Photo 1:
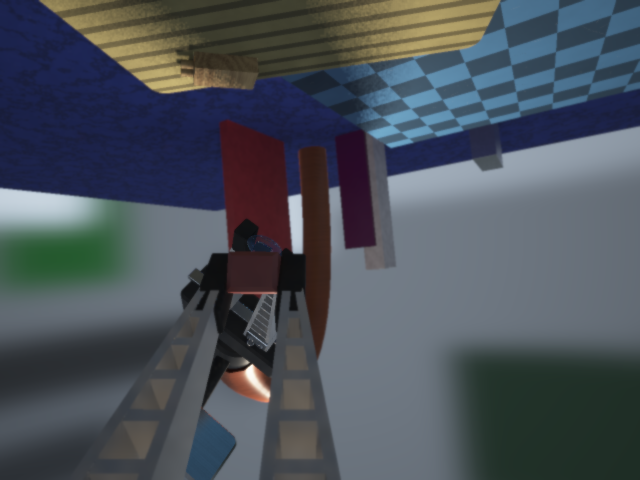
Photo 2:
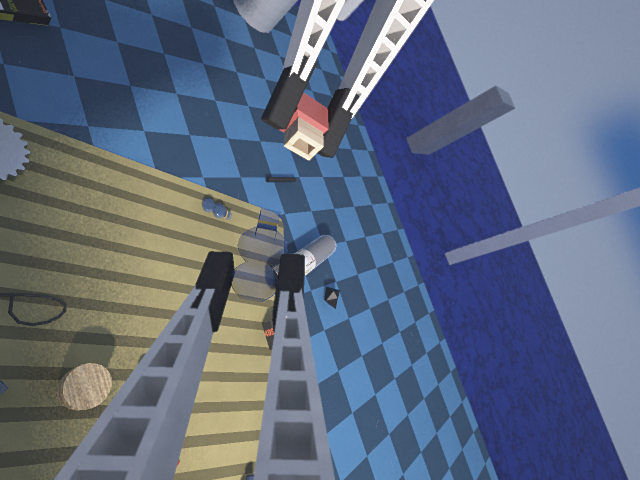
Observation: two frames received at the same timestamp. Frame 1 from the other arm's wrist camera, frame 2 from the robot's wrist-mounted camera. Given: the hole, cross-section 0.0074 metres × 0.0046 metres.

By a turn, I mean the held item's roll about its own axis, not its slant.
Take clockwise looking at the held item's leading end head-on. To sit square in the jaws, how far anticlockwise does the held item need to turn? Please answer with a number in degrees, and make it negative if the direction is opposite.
-7

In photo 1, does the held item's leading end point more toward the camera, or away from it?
toward
